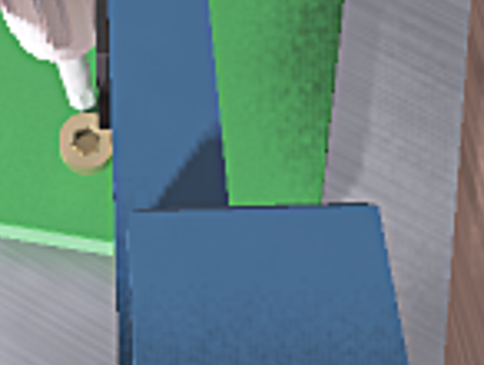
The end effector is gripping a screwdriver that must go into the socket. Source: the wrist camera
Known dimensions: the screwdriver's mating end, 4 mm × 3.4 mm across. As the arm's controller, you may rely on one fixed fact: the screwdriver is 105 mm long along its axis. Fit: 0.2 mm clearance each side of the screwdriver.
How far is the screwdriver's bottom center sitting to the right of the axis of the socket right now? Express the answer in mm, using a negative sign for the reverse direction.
0.0
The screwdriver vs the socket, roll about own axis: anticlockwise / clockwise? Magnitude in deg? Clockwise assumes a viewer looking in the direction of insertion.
Unclear from this view: probably between 9 degrees clockwise and 23 degrees anticlockwise. A closer look or another angle would help.
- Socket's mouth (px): (86, 140)
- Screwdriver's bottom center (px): (83, 98)
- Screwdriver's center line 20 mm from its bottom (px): (72, 61)
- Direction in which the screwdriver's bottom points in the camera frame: [0.04, 0.36, 0.93]
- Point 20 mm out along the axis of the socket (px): (84, 109)
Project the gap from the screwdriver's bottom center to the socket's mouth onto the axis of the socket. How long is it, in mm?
Hard to tell when looking along the axis: roughly 22 to 45 mm. A look from the side would help.
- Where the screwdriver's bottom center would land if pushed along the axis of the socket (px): (86, 139)
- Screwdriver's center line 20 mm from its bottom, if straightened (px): (79, 59)
